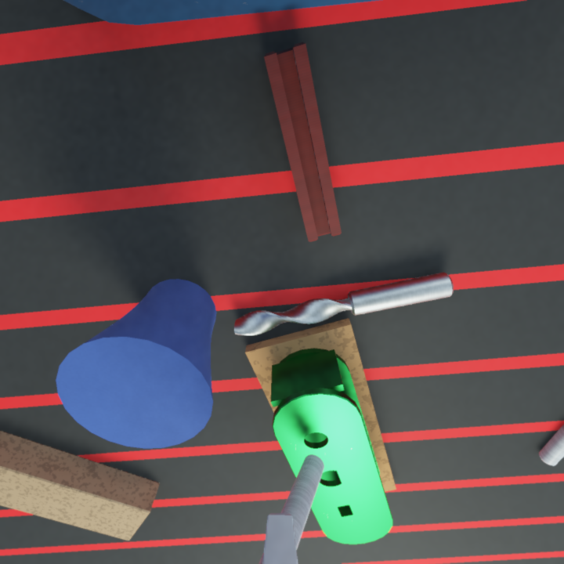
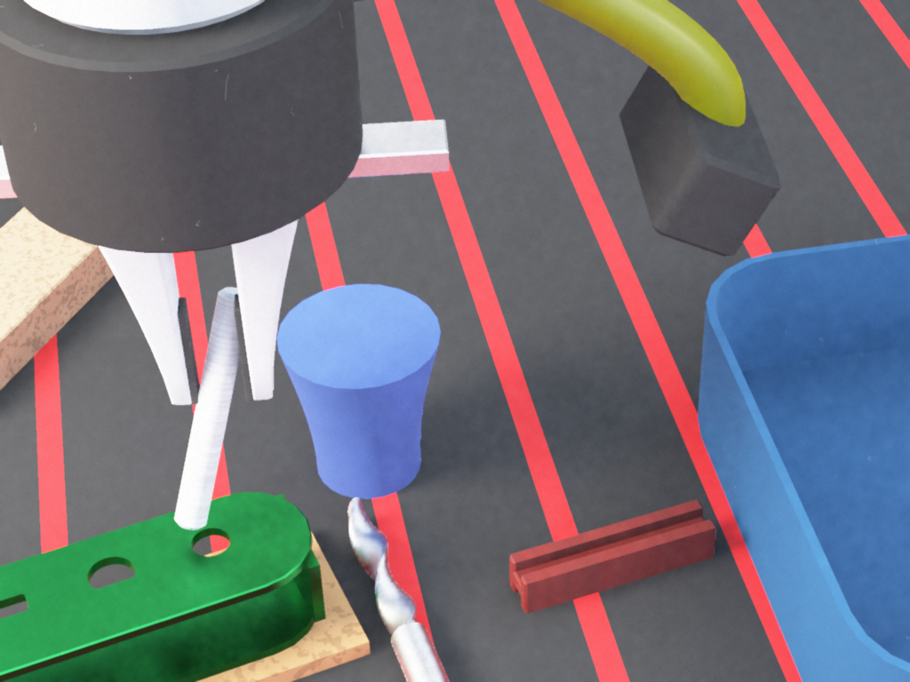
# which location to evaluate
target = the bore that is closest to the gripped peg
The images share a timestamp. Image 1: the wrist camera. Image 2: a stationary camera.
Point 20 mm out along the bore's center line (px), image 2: [201, 486]
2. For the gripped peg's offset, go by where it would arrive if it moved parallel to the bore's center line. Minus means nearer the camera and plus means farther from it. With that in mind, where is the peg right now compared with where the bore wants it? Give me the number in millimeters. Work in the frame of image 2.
+1 mm
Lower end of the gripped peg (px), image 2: [189, 524]
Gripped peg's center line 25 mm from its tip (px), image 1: [295, 513]
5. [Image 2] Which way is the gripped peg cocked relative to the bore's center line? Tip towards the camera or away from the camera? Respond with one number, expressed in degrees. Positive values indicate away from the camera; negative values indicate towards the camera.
-20
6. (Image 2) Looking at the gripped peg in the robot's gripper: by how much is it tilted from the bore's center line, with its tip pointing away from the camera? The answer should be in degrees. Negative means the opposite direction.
-20
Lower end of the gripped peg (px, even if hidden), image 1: [314, 462]
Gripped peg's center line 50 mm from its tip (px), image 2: [225, 343]
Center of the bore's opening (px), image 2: [210, 542]
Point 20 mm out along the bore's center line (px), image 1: [321, 491]
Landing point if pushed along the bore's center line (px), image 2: [192, 541]
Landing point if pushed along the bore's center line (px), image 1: [313, 448]
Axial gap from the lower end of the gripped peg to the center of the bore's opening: 6 mm
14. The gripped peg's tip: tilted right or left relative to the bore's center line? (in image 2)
Left
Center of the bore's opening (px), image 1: [316, 440]
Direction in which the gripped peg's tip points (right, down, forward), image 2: [-0.22, 0.93, 0.29]
